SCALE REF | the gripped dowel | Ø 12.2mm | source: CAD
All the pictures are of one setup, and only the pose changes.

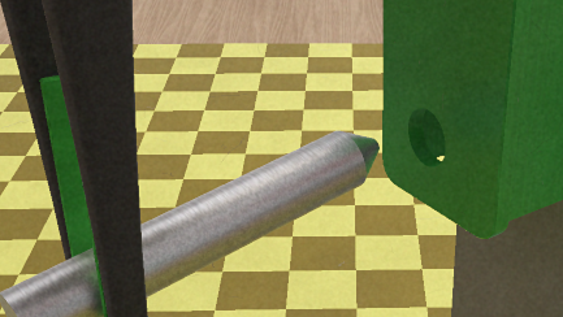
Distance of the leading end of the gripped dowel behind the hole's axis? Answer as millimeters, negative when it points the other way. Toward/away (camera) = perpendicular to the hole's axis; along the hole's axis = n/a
+4
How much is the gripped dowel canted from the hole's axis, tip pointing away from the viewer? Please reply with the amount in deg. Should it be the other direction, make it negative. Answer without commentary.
-1
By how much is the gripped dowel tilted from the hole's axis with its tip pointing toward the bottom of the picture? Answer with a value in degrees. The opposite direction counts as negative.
-8
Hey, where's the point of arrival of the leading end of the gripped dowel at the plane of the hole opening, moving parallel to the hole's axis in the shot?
(414, 132)
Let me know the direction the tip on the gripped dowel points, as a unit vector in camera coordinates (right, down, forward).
[0.76, -0.48, 0.44]

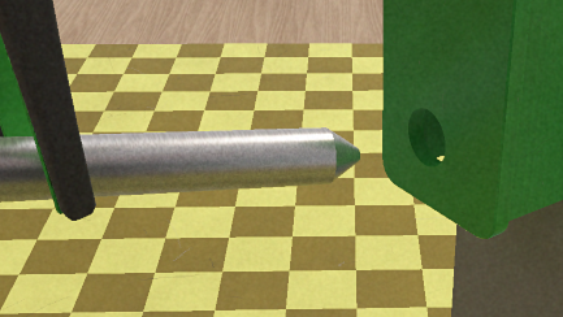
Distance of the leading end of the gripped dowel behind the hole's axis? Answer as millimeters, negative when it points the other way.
+15
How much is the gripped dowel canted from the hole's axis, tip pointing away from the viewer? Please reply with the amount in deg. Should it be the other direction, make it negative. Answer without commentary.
-9
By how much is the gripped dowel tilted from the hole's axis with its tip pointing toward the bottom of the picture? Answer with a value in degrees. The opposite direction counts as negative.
+14
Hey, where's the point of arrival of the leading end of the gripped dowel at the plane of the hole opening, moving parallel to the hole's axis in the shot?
(388, 145)
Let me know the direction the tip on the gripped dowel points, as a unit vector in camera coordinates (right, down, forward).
[0.92, -0.12, 0.38]

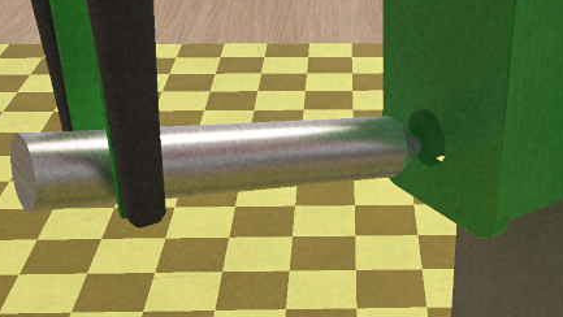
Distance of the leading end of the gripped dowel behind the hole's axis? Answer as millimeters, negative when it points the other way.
-2
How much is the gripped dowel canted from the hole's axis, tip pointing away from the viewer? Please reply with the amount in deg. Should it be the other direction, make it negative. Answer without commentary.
+5
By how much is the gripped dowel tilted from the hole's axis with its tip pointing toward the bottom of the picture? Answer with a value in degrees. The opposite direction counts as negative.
+10
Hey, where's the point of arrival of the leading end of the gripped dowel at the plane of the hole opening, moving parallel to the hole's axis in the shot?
(431, 140)
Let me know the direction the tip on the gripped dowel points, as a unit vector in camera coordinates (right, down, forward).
[0.79, -0.18, 0.59]

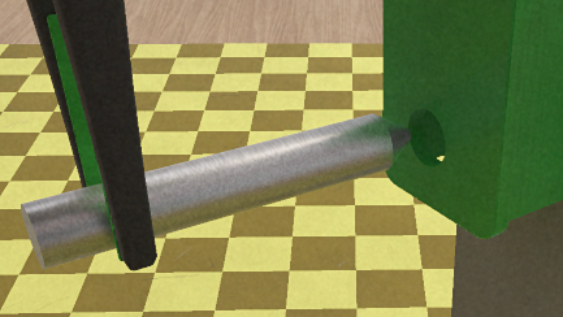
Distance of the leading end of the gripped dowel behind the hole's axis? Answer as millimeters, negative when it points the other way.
+5
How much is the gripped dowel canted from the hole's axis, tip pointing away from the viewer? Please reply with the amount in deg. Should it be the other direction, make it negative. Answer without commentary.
-5
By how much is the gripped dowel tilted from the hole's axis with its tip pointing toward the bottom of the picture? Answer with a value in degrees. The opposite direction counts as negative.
+2
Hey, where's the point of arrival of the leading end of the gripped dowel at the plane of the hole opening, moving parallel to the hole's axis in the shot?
(410, 133)
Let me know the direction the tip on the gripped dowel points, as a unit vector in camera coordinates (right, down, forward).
[0.85, -0.32, 0.41]

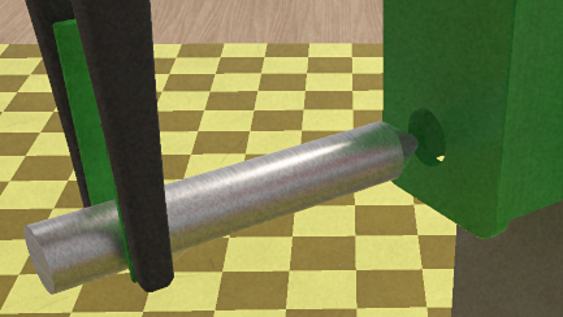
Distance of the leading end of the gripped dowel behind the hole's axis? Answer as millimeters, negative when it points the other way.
0
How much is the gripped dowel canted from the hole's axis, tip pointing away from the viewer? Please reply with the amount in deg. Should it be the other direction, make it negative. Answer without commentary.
0
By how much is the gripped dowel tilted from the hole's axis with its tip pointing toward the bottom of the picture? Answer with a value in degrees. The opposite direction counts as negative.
0
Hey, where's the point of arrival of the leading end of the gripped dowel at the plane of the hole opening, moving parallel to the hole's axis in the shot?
(426, 137)
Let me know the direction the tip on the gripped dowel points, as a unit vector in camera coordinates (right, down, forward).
[0.80, -0.36, 0.48]

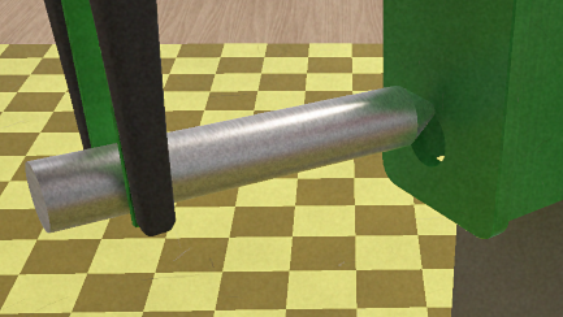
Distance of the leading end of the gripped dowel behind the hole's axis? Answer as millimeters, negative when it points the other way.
-5
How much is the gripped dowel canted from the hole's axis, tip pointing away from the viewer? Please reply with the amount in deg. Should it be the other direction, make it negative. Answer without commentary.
-3
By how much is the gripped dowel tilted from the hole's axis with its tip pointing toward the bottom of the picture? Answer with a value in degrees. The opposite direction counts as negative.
+3
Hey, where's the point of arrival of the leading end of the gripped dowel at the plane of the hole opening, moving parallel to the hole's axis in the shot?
(431, 109)
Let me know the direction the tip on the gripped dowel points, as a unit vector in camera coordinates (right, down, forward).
[0.84, -0.30, 0.45]

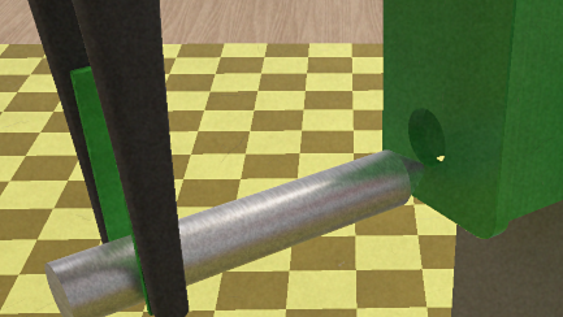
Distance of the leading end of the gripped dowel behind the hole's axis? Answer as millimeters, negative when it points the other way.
+3
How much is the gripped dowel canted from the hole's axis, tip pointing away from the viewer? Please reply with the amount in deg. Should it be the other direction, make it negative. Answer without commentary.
-1
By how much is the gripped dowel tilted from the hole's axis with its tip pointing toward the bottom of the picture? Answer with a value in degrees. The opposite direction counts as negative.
-1
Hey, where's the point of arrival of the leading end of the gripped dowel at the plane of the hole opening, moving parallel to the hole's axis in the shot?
(426, 166)
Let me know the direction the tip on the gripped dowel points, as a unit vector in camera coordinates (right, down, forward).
[0.80, -0.37, 0.47]

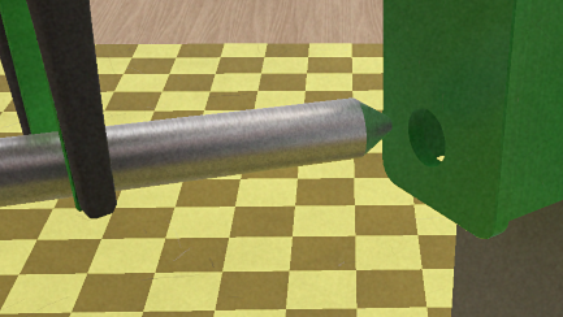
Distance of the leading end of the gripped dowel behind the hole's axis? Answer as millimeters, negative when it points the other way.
+2
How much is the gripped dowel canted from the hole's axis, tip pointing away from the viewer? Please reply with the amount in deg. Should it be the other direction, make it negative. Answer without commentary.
-13
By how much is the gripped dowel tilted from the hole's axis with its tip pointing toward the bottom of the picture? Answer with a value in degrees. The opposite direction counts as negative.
+9
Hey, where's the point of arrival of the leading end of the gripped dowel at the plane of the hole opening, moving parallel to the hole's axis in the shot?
(415, 116)
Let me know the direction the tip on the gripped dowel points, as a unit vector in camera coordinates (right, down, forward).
[0.93, -0.19, 0.31]
